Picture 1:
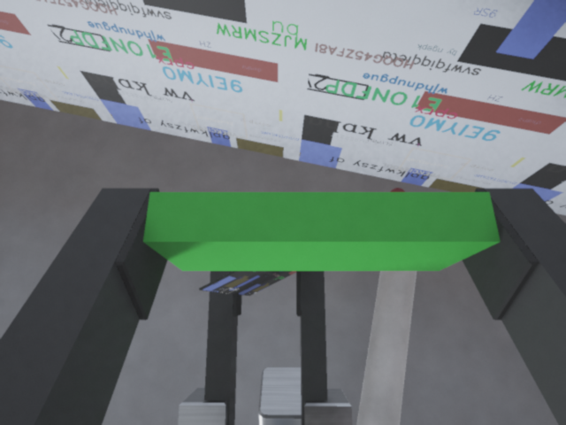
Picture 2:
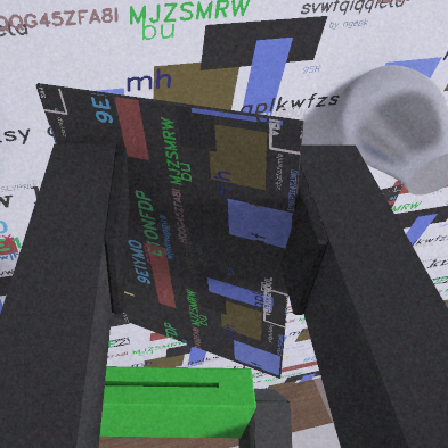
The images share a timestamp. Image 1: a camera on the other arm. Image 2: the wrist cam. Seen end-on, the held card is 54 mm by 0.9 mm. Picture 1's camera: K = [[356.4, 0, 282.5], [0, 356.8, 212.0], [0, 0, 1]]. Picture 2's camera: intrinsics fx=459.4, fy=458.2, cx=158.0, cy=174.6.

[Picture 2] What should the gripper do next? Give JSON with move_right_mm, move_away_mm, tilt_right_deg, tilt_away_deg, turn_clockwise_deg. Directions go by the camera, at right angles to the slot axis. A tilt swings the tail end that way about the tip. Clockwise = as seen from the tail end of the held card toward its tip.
{"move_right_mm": -16.1, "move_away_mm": -4.0, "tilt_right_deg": 9, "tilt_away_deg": -5, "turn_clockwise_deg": -25}
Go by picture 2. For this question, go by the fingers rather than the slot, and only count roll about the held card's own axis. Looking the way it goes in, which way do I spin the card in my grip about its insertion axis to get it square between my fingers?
Counterclockwise
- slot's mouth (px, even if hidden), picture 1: [300, 251]
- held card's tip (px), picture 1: [257, 259]
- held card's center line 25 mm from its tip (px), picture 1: [269, 266]
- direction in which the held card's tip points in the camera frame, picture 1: [-0.15, -0.25, -0.96]
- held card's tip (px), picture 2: [191, 344]
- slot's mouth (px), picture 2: [137, 383]
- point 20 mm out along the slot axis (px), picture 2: [137, 359]
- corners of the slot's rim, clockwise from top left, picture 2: [59, 380], [216, 382], [216, 387], [58, 385]
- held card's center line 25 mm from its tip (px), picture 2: [183, 296]
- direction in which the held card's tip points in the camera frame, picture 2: [0.13, 0.76, 0.64]
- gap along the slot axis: 25 mm
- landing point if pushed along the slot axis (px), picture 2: [185, 376]
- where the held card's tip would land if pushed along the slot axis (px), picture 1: [252, 243]
